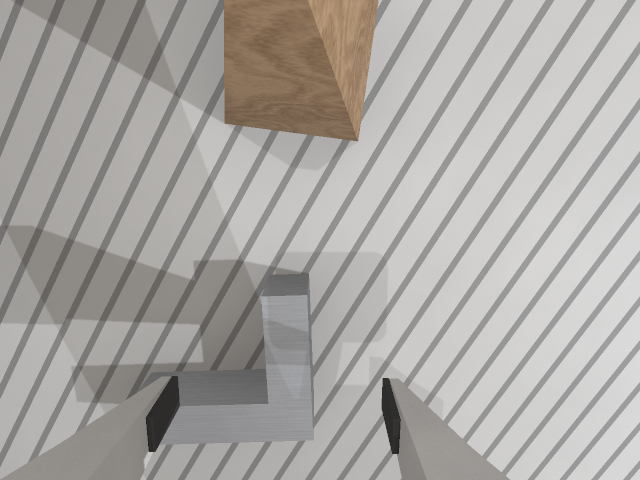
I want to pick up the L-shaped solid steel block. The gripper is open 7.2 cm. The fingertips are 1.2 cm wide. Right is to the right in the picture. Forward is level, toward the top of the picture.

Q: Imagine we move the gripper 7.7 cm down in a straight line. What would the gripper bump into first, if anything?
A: The table
